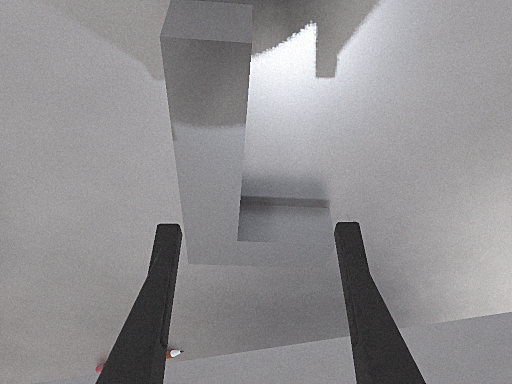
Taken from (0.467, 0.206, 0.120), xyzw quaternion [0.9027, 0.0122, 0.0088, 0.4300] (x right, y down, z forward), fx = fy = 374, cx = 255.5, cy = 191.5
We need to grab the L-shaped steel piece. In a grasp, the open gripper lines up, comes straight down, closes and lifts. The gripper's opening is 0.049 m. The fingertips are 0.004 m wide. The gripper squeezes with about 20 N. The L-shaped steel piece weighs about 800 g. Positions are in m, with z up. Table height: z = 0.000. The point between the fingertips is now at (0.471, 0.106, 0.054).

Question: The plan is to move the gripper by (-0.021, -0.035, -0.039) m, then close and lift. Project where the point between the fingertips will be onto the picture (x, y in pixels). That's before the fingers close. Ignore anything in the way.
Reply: (208, 197)

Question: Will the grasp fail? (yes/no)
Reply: no
